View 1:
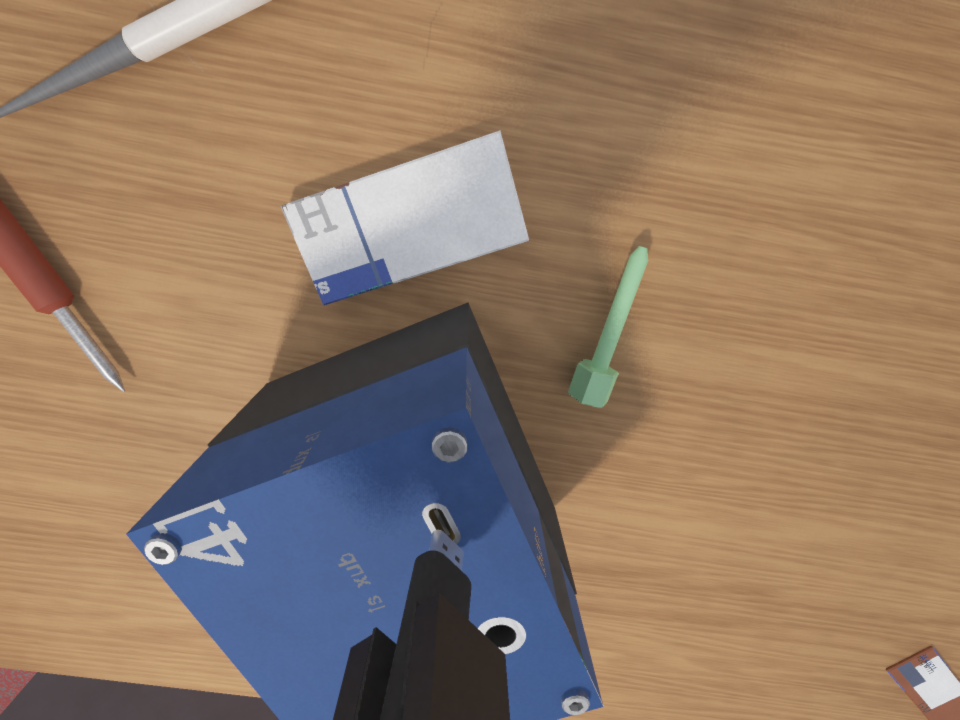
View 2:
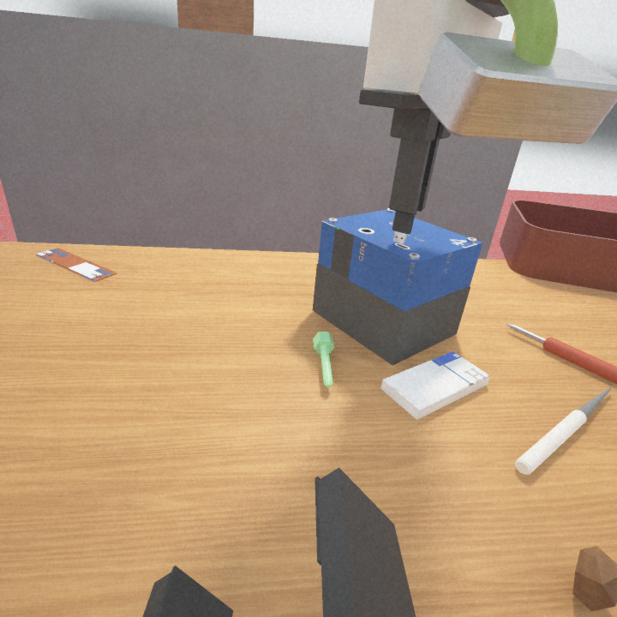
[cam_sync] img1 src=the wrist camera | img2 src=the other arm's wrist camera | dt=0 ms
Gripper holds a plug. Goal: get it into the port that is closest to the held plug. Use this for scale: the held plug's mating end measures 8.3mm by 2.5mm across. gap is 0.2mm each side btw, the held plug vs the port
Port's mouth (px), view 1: (441, 525)
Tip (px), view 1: (448, 542)
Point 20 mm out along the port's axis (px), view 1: (435, 609)
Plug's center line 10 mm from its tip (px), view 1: (441, 585)
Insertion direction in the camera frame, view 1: [-0.01, -0.36, 0.93]
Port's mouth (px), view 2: (402, 246)
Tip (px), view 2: (398, 242)
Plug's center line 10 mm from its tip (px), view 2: (402, 227)
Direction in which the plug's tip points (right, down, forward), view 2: [-0.13, 0.91, 0.39]
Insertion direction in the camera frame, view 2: [-0.08, 0.87, 0.49]
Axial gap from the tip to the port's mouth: 1.5 mm
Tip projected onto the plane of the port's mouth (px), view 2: (398, 244)
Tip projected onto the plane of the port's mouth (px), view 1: (448, 537)
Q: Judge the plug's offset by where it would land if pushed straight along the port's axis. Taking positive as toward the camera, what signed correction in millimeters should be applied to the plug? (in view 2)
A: +1.9 mm
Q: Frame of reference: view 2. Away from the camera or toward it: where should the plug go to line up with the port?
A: Toward it
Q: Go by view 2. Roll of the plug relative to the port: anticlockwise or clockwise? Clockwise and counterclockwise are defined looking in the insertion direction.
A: Anticlockwise
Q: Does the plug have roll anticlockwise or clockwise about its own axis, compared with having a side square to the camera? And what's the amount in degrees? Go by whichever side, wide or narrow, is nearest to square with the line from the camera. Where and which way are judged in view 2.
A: Hard to tell from this view: somewhere between 40° clockwise and 4° clockwise. A closer look or another angle would help.
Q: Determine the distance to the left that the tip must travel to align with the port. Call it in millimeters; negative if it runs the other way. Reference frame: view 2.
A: -2.6
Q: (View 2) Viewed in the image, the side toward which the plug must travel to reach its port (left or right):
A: Right
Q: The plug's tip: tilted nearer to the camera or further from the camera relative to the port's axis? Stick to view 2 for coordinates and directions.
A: Nearer
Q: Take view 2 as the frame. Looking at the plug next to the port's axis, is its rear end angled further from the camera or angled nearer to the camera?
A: Further
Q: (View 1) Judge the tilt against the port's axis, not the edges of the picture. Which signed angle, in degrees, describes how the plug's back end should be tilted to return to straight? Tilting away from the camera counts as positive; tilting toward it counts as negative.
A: -5°
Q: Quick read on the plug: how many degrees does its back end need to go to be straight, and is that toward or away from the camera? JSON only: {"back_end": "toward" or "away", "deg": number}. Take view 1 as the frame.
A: {"back_end": "toward", "deg": 5}
